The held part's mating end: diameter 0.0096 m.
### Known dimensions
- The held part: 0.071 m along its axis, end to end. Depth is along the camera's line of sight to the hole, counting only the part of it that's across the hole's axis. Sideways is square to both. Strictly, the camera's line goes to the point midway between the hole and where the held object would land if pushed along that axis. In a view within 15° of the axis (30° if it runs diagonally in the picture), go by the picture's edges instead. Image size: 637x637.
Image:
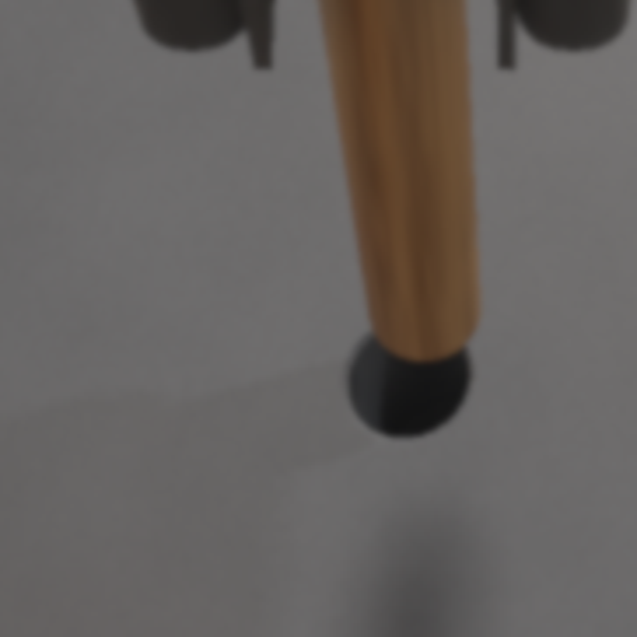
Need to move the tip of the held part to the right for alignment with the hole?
no
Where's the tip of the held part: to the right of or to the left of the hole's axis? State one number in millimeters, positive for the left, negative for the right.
-4
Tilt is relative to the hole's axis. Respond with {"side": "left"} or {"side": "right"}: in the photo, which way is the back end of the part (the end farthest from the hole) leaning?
{"side": "right"}
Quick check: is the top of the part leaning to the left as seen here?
No.
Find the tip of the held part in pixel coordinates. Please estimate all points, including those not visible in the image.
(424, 309)
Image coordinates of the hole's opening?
(407, 378)
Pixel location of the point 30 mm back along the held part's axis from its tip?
(400, 81)
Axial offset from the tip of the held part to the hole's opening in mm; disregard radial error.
13 mm
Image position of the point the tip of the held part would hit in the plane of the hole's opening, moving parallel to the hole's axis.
(456, 371)
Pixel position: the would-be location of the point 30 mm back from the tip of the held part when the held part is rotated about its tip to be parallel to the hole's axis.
(323, 111)
